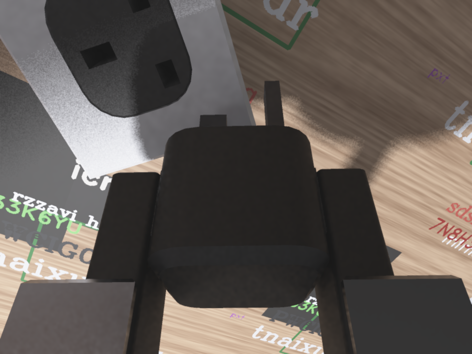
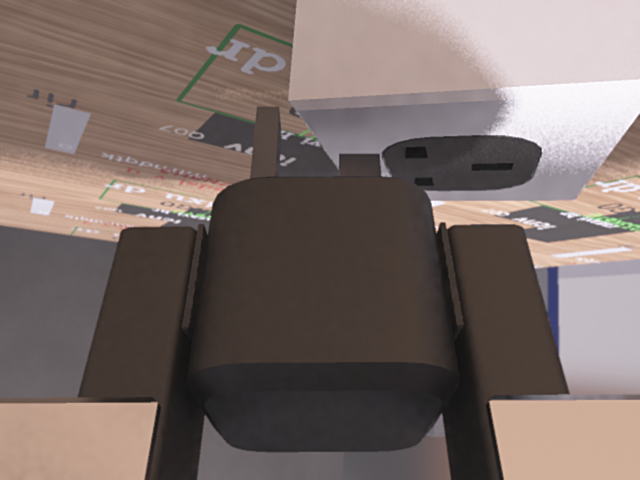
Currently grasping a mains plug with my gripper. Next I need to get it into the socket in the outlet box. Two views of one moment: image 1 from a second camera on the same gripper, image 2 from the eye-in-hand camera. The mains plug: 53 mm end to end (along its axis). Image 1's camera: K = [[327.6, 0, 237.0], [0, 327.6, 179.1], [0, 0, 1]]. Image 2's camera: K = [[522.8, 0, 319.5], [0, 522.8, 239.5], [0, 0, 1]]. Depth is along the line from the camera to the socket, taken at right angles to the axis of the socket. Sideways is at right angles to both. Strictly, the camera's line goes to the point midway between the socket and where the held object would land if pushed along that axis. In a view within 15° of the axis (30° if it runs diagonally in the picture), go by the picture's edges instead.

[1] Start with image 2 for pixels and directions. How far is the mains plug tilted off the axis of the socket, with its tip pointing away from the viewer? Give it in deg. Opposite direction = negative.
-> 24
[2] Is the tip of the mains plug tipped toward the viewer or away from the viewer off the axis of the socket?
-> Away
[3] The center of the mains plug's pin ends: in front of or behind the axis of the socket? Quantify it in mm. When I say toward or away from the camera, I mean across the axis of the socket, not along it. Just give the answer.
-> In front, 24.3 mm
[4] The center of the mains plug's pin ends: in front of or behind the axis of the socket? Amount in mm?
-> In front, 24.3 mm
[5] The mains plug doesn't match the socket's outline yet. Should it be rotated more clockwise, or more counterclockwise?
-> It should be rotated more counterclockwise.
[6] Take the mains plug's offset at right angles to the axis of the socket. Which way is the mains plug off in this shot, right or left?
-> It's off to the left.
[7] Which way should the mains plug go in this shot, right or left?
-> It should go right.
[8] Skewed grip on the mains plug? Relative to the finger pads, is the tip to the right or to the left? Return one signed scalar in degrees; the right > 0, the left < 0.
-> 0
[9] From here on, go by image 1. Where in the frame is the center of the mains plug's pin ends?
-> [238, 117]
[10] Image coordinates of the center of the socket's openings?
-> [122, 47]
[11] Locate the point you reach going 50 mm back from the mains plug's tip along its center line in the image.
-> [239, 278]
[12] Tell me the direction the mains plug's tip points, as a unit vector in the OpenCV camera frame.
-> [0.00, -0.82, 0.57]
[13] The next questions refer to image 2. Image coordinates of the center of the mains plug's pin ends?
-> [321, 159]
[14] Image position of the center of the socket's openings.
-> [459, 167]
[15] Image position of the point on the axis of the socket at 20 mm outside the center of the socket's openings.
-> [457, 249]
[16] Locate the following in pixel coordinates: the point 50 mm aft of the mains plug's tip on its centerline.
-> [323, 408]
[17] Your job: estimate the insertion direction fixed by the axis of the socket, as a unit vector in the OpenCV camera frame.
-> [0.07, -0.98, 0.18]
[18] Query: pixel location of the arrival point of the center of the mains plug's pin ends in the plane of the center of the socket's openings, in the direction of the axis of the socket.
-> [323, 125]
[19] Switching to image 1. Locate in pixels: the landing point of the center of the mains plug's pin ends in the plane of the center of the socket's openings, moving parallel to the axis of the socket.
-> [236, 110]
